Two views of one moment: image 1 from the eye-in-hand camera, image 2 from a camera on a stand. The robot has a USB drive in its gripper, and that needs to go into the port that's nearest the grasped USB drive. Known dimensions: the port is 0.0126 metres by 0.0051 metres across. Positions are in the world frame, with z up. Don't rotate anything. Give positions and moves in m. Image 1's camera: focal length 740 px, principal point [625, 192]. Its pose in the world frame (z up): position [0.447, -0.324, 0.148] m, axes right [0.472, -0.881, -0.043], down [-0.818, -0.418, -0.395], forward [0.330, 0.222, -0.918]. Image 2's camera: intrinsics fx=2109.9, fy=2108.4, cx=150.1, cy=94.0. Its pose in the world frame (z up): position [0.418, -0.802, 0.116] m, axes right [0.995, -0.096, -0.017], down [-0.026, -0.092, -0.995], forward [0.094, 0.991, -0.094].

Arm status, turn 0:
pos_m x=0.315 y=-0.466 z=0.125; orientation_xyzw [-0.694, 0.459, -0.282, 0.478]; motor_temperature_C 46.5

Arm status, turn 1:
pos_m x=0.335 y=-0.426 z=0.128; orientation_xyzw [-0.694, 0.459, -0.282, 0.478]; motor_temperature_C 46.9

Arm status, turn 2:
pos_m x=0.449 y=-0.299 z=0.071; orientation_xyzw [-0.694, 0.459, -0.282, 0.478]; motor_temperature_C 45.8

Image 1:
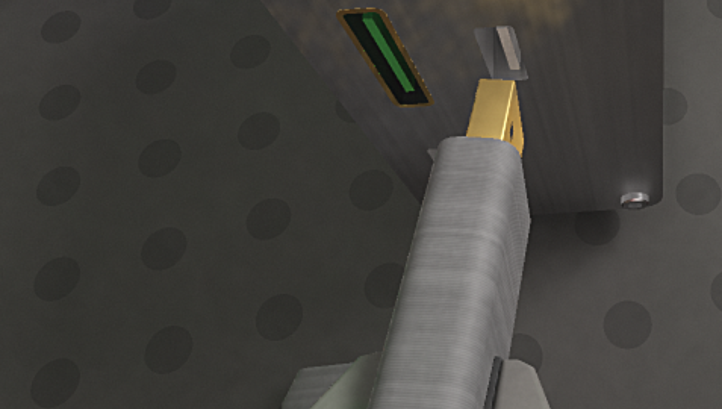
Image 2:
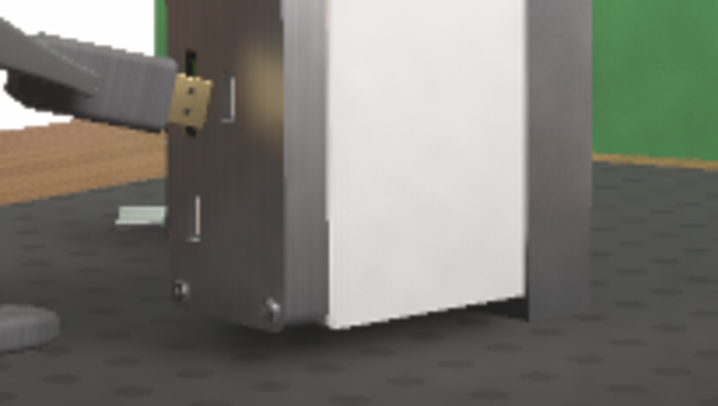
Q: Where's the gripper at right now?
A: x=0.449 y=-0.299 z=0.071
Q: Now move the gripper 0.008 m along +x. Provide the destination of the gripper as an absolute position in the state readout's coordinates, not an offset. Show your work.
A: Now at x=0.449 y=-0.299 z=0.071
Move by x=0.008 y=0.000 z=0.000
x: 0.449 + 0.008 = 0.457
y: -0.299 + 0.000 = -0.299
z: 0.071 + 0.000 = 0.071
Final answer: x=0.457 y=-0.299 z=0.071
